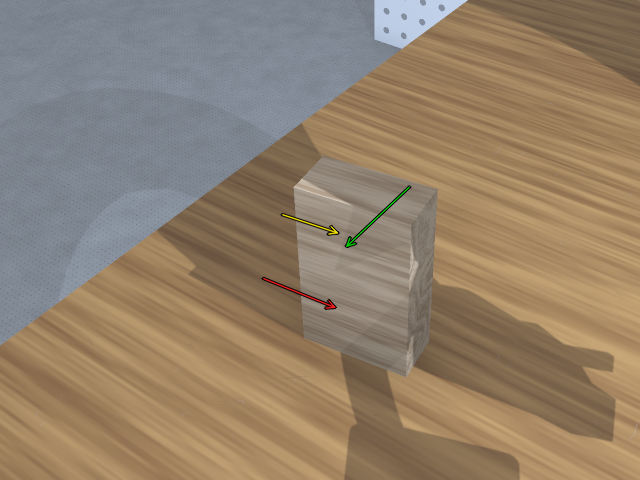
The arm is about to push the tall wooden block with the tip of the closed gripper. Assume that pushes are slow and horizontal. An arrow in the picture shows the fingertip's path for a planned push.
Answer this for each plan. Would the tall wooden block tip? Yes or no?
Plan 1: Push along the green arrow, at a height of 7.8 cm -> Yes
